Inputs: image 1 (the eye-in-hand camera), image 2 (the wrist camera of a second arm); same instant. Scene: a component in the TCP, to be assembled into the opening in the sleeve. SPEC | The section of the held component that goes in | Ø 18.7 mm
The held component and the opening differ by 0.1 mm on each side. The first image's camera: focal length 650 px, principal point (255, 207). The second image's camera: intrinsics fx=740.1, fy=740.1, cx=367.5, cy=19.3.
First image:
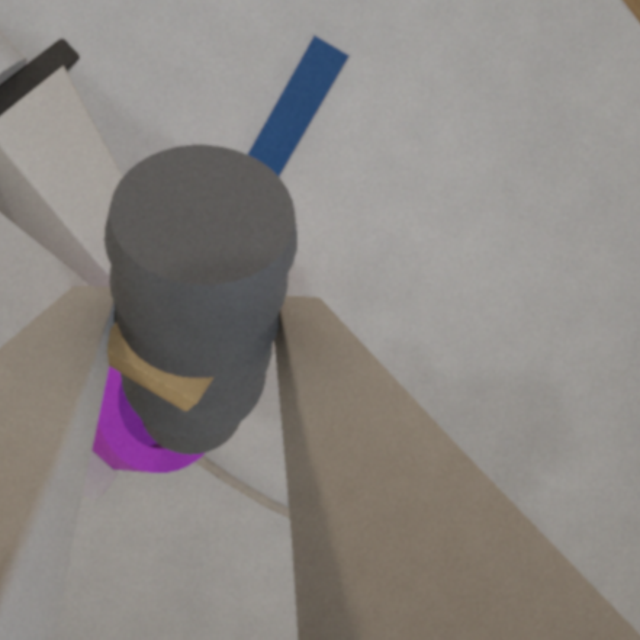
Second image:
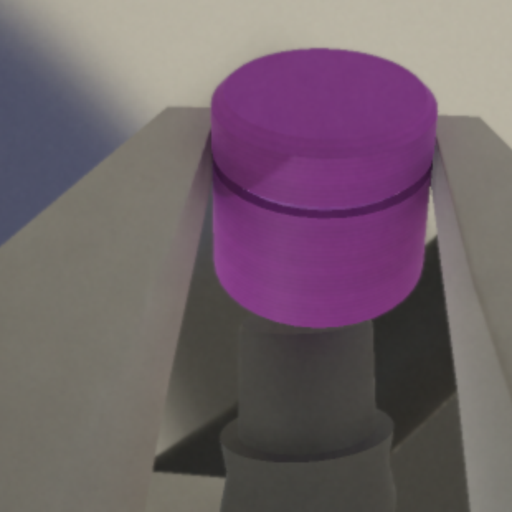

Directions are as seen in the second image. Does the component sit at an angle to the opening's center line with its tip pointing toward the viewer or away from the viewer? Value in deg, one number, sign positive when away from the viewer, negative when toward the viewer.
32
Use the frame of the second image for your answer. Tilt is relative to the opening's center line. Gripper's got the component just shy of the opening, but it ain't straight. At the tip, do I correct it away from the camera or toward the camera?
Toward
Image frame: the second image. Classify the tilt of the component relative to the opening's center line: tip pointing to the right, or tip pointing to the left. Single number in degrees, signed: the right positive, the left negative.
-3
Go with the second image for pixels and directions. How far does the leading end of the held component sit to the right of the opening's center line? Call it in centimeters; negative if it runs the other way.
-0.2
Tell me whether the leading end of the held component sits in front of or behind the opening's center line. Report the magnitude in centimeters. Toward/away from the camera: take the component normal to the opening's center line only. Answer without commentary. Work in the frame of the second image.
behind, 0.1 cm
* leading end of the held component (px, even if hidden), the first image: (192, 404)
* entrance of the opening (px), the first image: (164, 397)
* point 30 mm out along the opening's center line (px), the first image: (240, 385)
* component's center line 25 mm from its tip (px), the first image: (196, 332)
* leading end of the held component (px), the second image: (305, 319)
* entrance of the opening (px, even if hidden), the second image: (319, 250)
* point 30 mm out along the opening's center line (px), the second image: (313, 418)
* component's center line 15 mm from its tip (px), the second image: (307, 435)
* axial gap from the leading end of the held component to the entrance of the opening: 1.3 cm
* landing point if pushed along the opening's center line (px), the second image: (308, 245)
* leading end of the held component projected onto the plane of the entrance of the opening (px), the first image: (164, 407)
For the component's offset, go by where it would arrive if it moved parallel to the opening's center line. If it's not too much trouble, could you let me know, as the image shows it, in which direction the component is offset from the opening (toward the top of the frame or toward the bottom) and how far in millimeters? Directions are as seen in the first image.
Toward the bottom of the frame, 2 mm
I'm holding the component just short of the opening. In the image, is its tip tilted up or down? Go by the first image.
Down
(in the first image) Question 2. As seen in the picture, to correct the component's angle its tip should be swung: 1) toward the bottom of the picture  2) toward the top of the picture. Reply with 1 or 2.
2
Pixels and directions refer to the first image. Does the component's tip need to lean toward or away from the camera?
It needs to lean toward the camera.
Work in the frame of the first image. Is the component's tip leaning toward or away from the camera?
It's leaning away from the camera.
